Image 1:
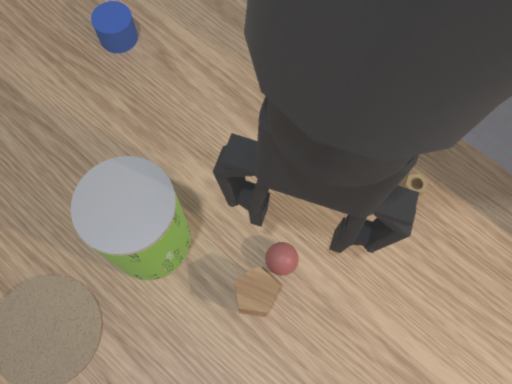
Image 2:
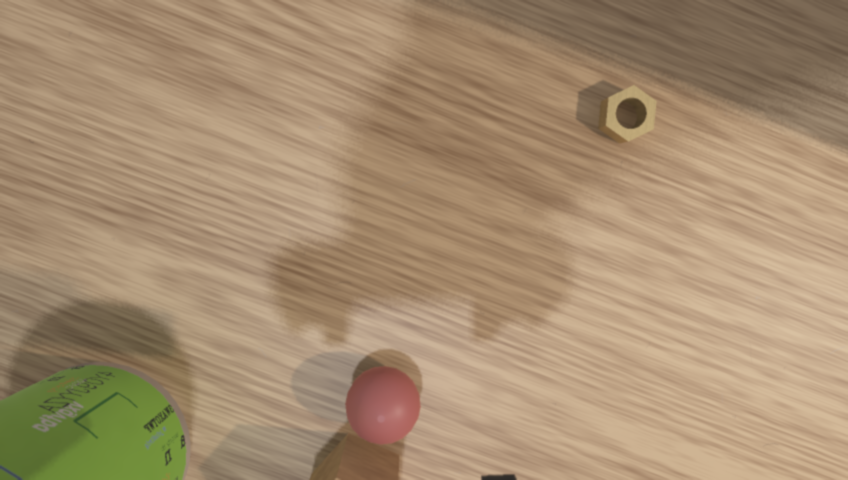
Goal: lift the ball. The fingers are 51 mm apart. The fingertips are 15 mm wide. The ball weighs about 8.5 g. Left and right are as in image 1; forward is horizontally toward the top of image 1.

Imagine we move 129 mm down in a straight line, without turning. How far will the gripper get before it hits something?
About 102 mm
